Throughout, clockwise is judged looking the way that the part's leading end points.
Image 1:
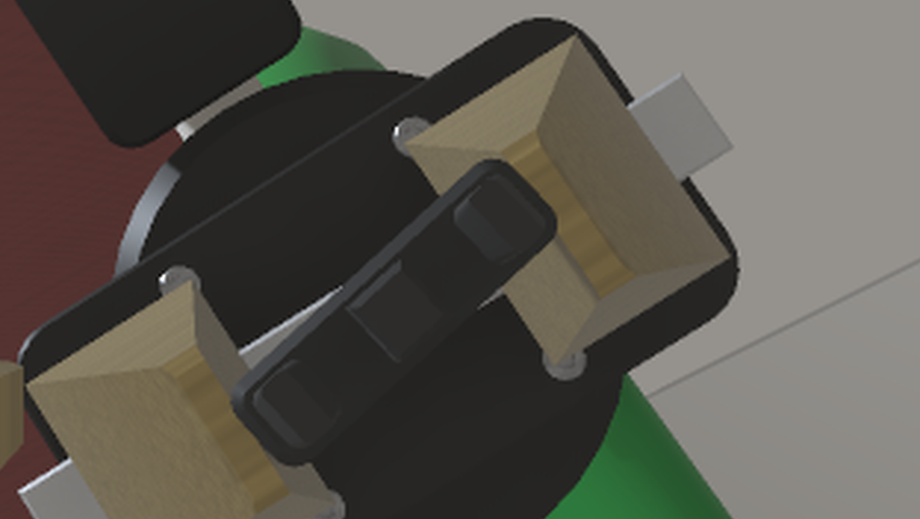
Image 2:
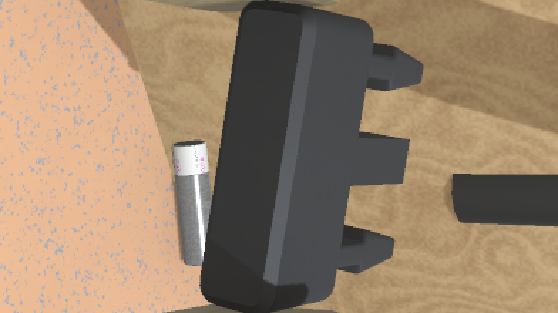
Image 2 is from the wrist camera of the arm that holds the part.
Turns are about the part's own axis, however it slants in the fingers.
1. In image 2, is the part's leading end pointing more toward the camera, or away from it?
away
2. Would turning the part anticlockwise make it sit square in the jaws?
yes
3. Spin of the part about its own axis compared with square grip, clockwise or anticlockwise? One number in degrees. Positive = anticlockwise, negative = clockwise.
-10
